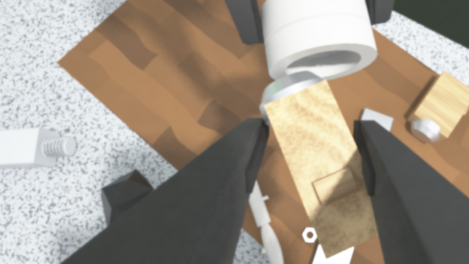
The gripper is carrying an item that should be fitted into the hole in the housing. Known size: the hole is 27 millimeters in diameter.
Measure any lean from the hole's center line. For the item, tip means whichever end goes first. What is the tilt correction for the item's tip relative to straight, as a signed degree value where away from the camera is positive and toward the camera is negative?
+2°

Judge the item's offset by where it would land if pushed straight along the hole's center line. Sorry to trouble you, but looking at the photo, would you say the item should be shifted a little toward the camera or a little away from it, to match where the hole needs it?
toward

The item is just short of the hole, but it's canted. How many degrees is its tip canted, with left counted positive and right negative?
+13°

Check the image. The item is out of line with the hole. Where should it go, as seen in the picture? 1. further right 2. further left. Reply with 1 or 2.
1

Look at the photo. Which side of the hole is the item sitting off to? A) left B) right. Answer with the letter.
A
